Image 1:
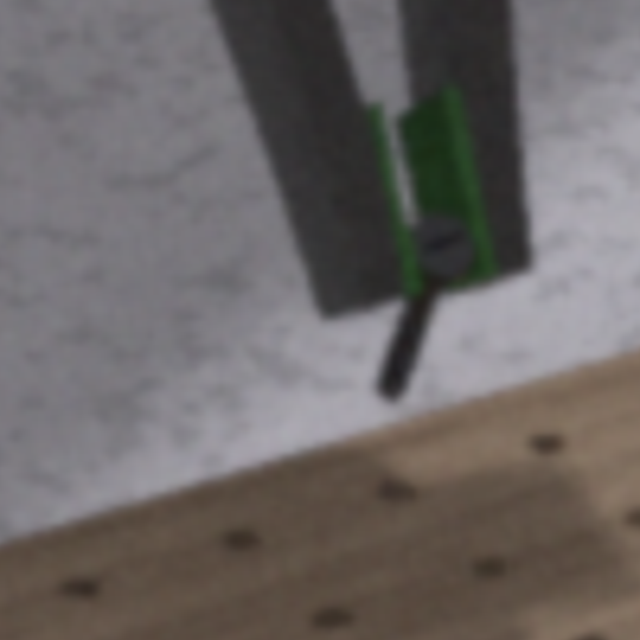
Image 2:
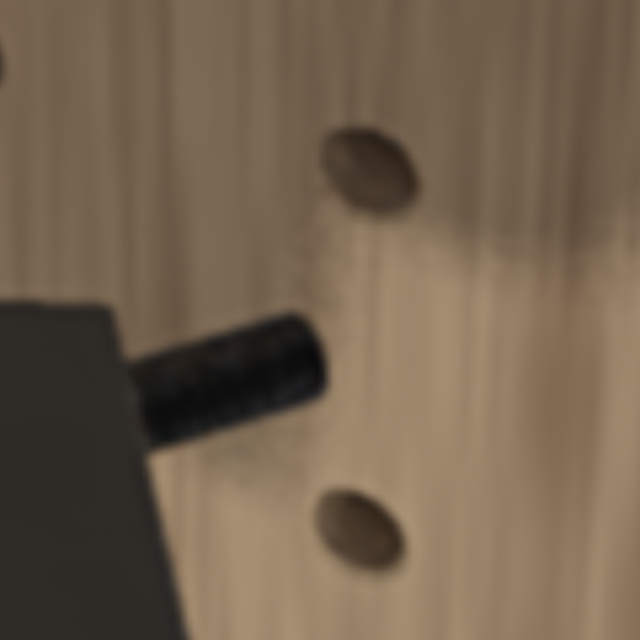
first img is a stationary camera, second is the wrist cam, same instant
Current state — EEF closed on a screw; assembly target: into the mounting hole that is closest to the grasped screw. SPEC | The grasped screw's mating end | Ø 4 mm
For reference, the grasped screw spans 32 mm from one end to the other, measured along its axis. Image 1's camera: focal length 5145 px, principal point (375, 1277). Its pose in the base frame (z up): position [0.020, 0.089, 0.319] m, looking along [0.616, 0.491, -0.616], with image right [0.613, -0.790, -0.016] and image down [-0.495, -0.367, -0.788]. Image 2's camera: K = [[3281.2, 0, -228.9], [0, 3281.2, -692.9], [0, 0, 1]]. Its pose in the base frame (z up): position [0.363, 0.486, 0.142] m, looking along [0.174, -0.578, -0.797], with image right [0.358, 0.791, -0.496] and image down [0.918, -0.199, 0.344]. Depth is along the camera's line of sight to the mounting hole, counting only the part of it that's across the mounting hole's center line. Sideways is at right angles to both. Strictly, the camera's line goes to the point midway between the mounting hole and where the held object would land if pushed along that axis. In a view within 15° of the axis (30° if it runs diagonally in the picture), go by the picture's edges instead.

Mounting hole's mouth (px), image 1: (395, 489)
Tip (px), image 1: (390, 388)
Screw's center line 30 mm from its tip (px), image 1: (439, 250)
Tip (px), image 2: (305, 355)
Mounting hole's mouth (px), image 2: (365, 174)
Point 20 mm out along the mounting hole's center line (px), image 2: (191, 448)
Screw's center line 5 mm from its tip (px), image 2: (207, 386)
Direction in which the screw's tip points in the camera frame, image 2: [0.89, -0.11, 0.45]
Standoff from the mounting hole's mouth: 0.0121 m
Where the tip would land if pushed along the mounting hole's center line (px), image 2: (403, 195)
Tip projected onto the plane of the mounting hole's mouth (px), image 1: (391, 481)
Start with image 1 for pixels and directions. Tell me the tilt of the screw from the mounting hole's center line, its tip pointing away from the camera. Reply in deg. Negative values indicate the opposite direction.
+32
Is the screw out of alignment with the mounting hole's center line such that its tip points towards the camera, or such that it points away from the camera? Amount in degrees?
Away, 32°
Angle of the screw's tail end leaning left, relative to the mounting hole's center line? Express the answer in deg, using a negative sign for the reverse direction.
-11
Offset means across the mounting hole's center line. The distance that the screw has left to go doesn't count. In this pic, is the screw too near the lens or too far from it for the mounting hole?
Too far
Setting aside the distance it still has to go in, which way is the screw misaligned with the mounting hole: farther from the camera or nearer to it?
Farther
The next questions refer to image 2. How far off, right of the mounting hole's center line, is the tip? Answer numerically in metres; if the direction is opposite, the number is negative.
+0.0019
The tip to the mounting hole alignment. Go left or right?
Left
